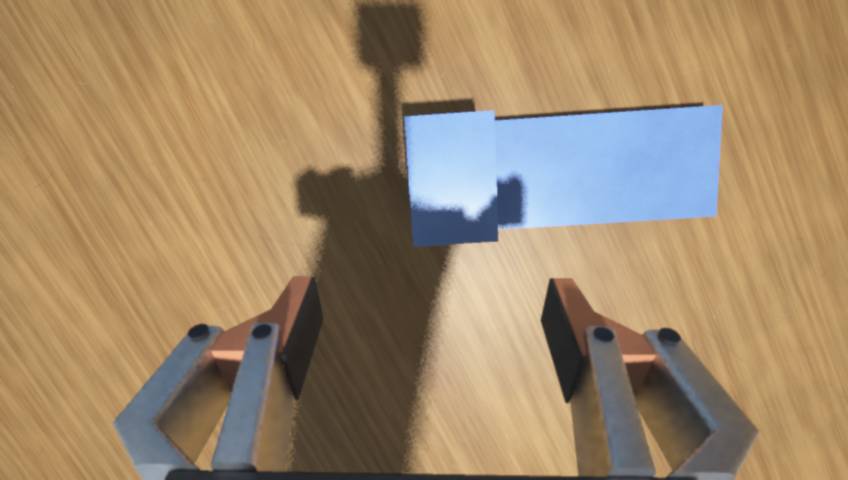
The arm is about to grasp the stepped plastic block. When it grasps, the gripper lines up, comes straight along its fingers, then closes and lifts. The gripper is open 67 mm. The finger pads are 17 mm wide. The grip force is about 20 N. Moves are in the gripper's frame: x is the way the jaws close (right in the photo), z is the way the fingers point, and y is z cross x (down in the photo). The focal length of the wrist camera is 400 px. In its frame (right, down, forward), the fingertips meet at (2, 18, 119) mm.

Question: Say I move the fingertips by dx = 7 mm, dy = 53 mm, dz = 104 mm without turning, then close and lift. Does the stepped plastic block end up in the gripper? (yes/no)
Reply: no

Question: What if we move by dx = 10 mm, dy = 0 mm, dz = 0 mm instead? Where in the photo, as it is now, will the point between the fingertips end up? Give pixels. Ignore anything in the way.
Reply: (464, 299)

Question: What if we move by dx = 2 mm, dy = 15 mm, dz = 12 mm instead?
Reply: (436, 307)

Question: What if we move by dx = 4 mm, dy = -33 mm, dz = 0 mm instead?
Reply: (447, 201)

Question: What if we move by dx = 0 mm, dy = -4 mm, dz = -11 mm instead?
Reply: (431, 317)

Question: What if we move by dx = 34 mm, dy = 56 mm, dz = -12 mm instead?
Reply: (526, 441)

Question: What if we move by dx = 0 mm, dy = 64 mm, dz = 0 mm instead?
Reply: (430, 421)

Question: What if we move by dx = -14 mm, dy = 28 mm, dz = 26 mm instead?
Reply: (395, 305)
